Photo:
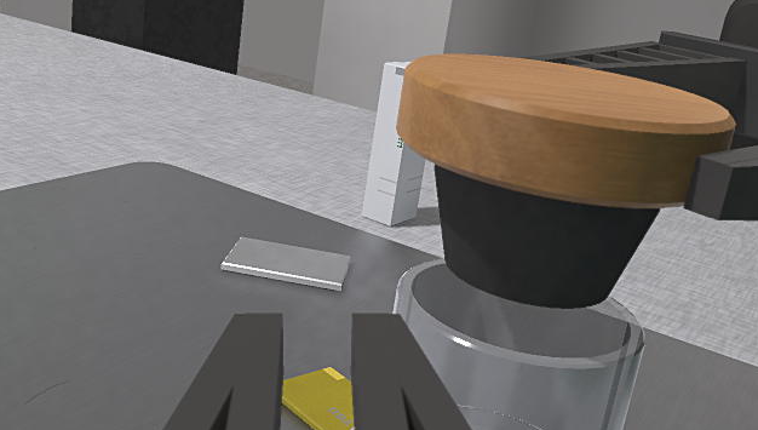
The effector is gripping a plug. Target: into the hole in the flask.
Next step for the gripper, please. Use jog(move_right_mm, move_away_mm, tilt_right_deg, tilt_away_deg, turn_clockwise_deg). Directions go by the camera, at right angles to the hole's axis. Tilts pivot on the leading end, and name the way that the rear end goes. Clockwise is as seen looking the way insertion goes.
jog(0.0, 0.0, 0, 0, 0)
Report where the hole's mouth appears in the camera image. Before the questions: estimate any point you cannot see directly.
x=518, y=304
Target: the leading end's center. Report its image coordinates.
x=525, y=272
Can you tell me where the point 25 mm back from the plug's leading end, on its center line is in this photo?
x=560, y=106
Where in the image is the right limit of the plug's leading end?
x=609, y=290
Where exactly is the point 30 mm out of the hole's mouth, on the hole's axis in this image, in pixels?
x=560, y=106
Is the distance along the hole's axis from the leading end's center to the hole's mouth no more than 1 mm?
no
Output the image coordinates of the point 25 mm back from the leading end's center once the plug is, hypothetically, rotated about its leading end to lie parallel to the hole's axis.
x=560, y=106
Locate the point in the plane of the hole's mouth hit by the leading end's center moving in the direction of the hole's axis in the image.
x=518, y=304
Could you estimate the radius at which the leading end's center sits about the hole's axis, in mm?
0.0 mm
